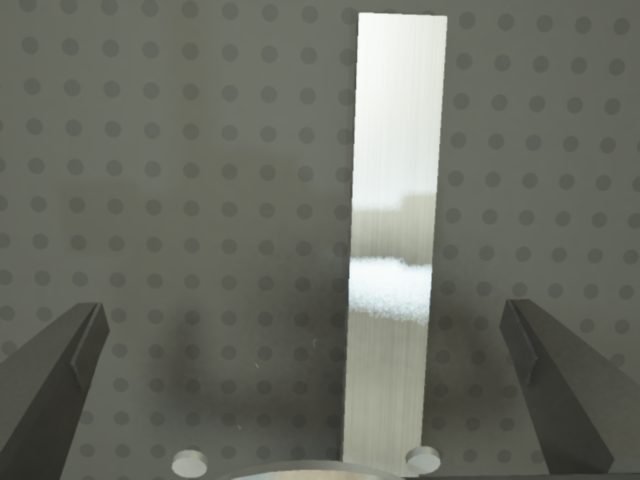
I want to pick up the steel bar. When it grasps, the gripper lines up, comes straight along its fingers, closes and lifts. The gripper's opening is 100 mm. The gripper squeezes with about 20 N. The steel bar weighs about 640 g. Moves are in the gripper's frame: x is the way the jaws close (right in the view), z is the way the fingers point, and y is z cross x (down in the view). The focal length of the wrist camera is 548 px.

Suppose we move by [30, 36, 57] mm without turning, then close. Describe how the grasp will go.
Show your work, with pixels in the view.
Open fingertips: [252, 282] and [516, 280]
Their height above the table: 18 mm
Way in: clear.
Between the pads: nothing. They close 2 mm short of it.
Answer: The fingers miss it, and close on air.

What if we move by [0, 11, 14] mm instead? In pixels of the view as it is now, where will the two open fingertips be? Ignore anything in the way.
[129, 311] and [480, 308]
